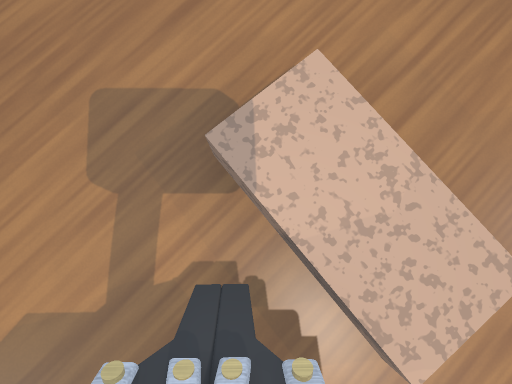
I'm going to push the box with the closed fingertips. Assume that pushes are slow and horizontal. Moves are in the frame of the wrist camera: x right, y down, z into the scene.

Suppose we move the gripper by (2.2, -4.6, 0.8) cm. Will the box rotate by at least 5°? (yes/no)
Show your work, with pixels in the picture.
The push goes from (223, 312) to (288, 171).
In the picture, it goes mostly up.
The center of mass is at (350, 207).
The push's line passes left of the center of mass.
Pushing up, left of the center of mass, turns it clockwise.
Answer: yes
